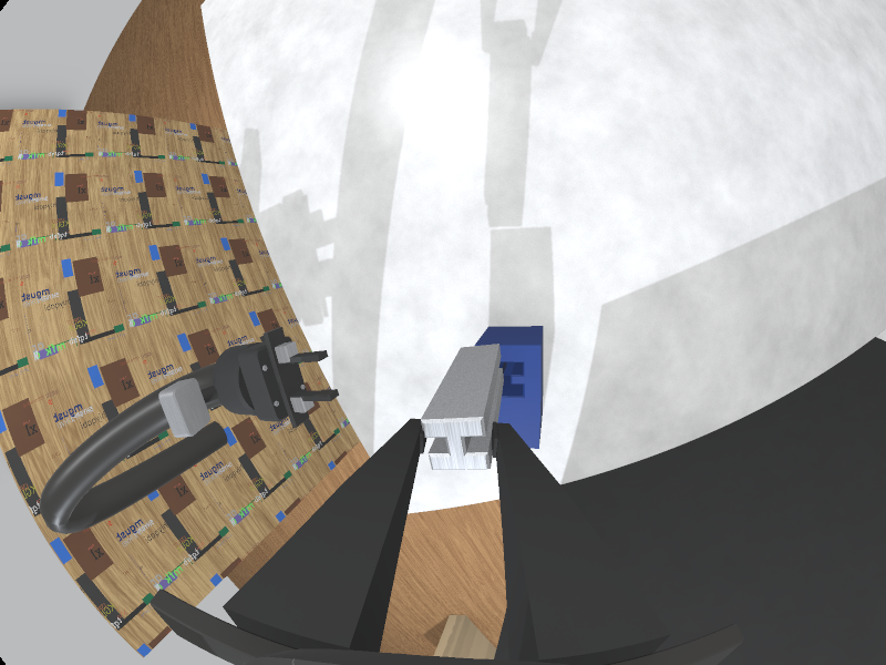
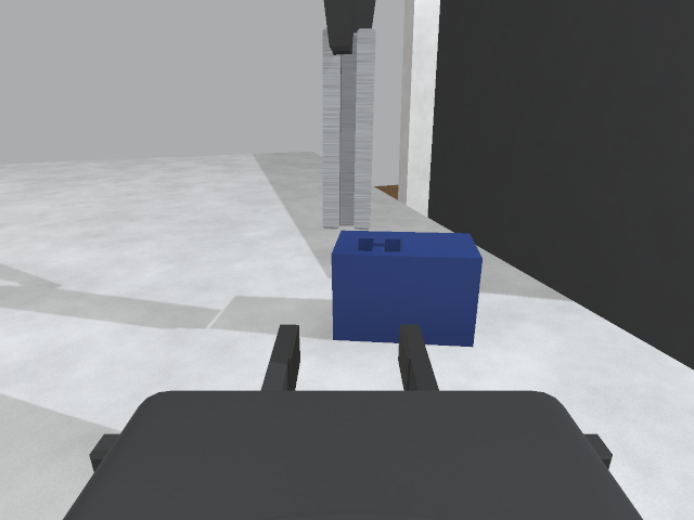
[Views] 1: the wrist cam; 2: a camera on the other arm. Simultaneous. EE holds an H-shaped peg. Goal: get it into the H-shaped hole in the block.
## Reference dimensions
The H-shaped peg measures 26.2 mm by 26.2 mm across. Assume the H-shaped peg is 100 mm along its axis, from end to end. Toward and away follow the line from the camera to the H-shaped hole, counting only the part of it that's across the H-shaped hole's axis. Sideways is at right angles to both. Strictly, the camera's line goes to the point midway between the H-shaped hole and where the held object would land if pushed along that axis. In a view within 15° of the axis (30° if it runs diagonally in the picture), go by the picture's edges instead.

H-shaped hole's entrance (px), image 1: (505, 379)
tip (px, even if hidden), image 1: (482, 363)
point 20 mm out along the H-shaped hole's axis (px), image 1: (501, 391)
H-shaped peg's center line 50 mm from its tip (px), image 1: (472, 395)
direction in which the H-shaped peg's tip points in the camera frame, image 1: [0.20, -0.27, 0.94]
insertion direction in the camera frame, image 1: [0.29, -0.26, 0.92]
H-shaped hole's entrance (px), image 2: (378, 243)
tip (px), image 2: (347, 224)
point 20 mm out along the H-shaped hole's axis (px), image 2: (379, 211)
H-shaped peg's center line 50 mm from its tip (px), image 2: (348, 135)
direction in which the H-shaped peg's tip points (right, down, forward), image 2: [-0.01, 0.96, 0.27]
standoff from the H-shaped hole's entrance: 15.1 mm
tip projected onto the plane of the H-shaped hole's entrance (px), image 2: (347, 249)
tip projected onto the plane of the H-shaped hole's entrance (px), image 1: (486, 356)

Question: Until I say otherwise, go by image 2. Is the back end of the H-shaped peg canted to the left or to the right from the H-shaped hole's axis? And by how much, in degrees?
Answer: right, 1.0 deg

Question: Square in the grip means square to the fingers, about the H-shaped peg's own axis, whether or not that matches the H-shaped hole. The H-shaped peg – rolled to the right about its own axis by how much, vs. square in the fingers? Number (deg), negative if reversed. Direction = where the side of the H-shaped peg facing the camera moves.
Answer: +11.2

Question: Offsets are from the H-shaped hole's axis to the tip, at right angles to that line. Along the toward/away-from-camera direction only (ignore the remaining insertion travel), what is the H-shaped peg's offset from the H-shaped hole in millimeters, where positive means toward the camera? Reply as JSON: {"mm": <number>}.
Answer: {"mm": 11.5}

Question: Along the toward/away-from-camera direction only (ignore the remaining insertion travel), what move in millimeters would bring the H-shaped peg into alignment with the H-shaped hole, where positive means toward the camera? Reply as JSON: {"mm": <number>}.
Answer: {"mm": -11.5}

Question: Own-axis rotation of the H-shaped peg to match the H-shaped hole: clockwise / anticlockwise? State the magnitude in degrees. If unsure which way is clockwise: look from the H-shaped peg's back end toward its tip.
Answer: clockwise, 4.5 deg

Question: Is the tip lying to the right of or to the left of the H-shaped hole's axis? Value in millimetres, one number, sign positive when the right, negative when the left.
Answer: -18.8

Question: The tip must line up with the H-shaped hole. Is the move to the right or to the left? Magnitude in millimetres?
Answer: right, 18.8 mm

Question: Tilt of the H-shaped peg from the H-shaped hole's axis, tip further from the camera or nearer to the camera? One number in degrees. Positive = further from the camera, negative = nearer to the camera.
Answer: -4.9

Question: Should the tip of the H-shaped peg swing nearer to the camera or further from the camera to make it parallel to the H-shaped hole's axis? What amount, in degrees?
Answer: further, 4.9 deg
